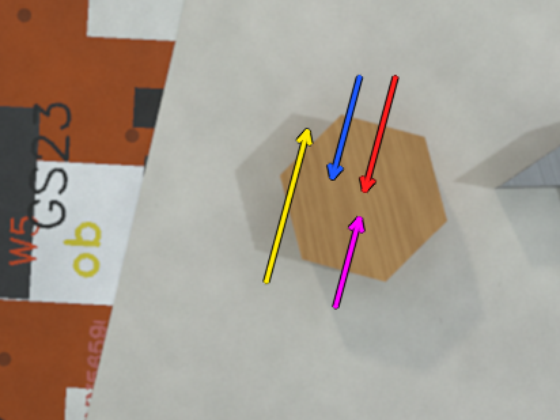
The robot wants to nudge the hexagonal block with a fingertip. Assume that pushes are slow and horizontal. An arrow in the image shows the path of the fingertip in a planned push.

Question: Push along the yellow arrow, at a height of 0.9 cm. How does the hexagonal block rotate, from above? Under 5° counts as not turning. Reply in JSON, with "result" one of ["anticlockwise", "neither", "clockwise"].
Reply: {"result": "clockwise"}

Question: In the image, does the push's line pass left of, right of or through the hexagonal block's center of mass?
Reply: Left of it

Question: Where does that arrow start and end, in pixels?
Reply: From (266, 281) to (307, 131)
